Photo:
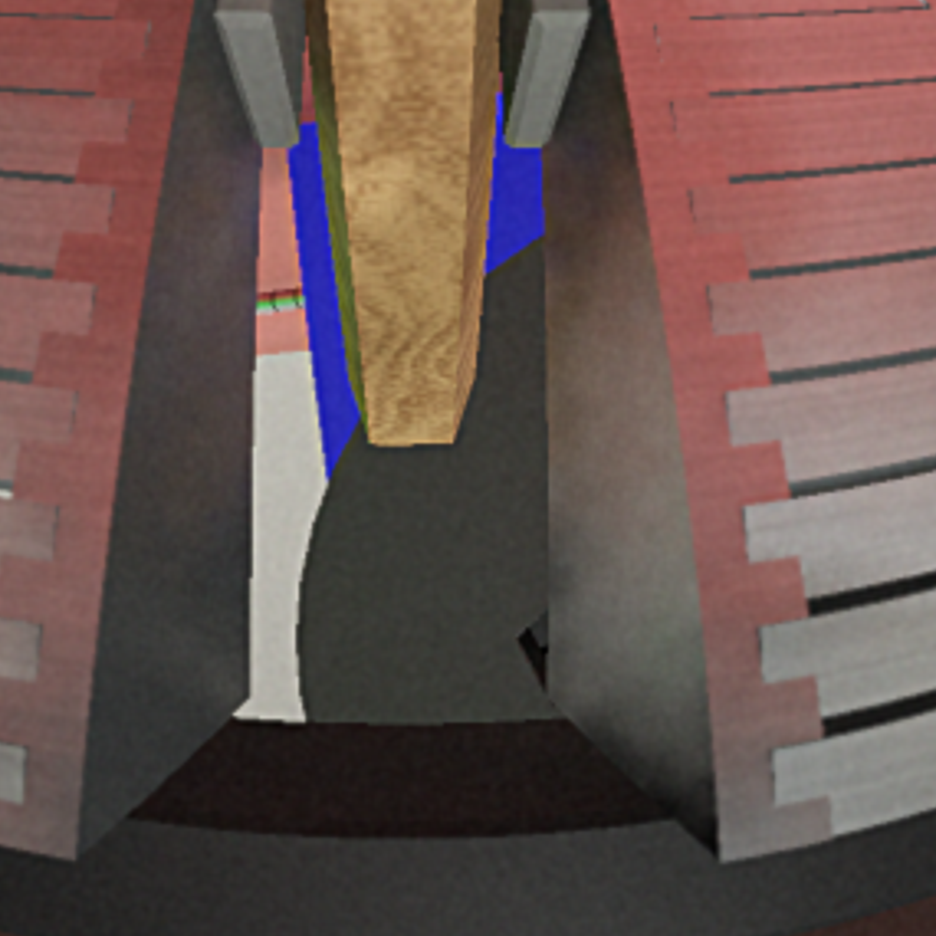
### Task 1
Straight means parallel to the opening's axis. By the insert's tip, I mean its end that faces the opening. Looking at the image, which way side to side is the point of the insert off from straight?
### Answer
Left
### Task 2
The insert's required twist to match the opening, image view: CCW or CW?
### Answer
CCW
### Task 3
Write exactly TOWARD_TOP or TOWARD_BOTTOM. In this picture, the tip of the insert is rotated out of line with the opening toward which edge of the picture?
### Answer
TOWARD_BOTTOM
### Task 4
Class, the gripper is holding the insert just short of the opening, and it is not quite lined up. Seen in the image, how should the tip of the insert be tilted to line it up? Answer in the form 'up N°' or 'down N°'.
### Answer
up 26°
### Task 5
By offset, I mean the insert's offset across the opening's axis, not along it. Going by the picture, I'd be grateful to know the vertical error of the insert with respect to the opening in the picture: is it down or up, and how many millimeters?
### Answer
Up, 25.8 mm
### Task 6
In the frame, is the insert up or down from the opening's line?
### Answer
It's up from the line in the frame.
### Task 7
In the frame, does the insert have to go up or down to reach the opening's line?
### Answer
It has to go down in the frame.
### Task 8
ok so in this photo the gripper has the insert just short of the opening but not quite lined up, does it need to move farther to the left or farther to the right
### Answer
farther to the right
